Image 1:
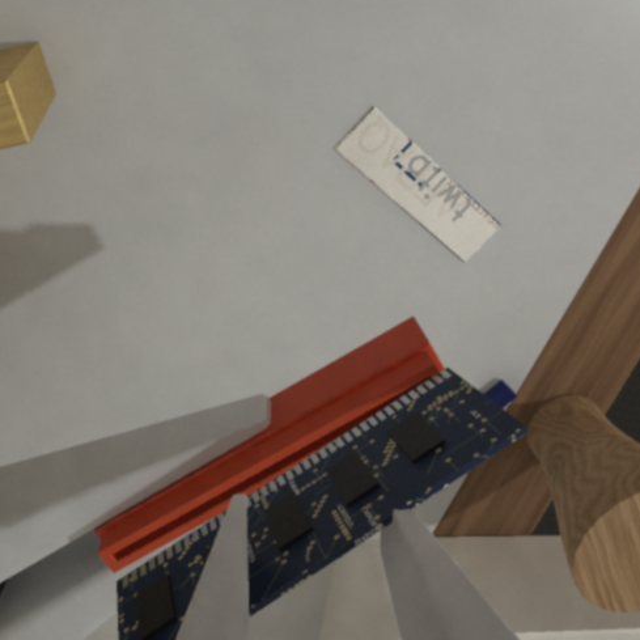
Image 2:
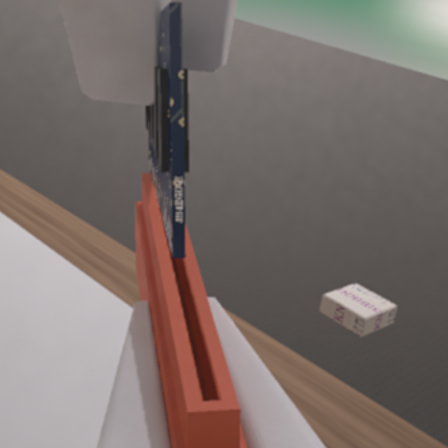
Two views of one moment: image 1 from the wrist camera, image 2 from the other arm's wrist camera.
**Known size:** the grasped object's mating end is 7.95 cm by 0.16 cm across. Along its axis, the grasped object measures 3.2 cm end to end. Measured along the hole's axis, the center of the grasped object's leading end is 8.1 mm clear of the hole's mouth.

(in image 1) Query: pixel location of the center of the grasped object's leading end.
(288, 473)
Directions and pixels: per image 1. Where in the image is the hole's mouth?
(270, 471)
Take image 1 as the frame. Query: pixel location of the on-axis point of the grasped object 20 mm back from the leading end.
(313, 523)
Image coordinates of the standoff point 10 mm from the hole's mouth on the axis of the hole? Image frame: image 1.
(272, 497)
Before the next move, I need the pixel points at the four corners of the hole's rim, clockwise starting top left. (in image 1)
(116, 552), (424, 379), (428, 387), (121, 559)
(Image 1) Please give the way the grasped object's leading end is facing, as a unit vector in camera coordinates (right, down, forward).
[-0.24, -0.19, 0.95]
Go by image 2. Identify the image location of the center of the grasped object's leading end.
(162, 199)
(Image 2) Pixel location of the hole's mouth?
(176, 255)
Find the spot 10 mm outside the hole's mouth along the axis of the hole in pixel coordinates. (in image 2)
(175, 199)
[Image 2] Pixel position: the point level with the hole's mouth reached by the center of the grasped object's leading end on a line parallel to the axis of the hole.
(162, 243)
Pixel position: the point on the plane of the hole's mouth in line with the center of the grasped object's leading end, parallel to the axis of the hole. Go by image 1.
(285, 453)
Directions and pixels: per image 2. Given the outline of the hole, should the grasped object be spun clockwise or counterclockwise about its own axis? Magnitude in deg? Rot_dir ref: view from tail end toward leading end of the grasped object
2° counterclockwise
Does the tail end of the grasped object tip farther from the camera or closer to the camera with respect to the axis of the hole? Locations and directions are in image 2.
Farther
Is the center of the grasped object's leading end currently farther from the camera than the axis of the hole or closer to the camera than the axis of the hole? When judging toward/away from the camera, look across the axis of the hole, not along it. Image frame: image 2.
Farther
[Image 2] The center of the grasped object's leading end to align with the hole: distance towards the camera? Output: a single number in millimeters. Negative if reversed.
4.8
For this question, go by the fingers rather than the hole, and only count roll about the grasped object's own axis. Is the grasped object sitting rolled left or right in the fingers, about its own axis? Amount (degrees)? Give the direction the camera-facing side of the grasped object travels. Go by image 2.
30° right
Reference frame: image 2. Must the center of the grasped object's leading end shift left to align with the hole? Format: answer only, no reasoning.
No
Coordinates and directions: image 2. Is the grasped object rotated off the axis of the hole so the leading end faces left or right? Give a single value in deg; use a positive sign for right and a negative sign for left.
0
